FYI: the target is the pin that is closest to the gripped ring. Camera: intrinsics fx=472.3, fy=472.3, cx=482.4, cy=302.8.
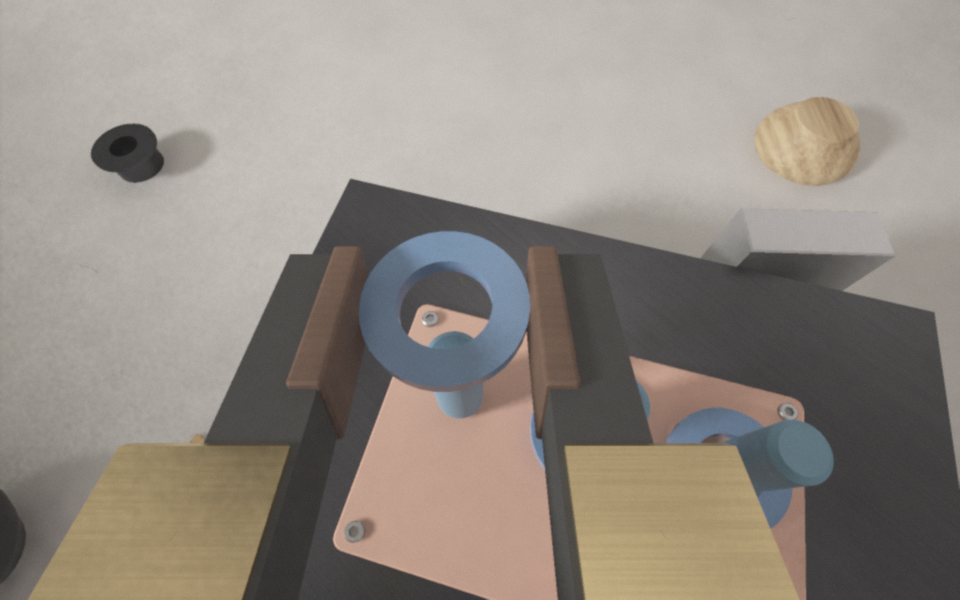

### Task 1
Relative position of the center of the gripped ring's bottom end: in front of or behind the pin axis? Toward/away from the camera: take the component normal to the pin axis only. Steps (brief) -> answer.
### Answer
Leading end at (446, 311), pin at (453, 356)
Gap along the axis ≈ 16.0 mm
Pushed straight on, it lands at (450, 339)
Its miss has a component of 17.2 px away from the viewer
Scale that way ≈ 3.94 px/mm
Offset = 17.2 / 3.94 = 4.4 mm
So: Behind
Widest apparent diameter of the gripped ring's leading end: 165 px
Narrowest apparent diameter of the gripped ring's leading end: 149 px
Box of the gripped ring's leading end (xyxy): [364, 242, 528, 391]
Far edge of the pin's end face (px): (449, 335)
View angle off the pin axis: 19°
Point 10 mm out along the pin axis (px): (450, 341)
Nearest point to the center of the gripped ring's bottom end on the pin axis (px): (448, 330)
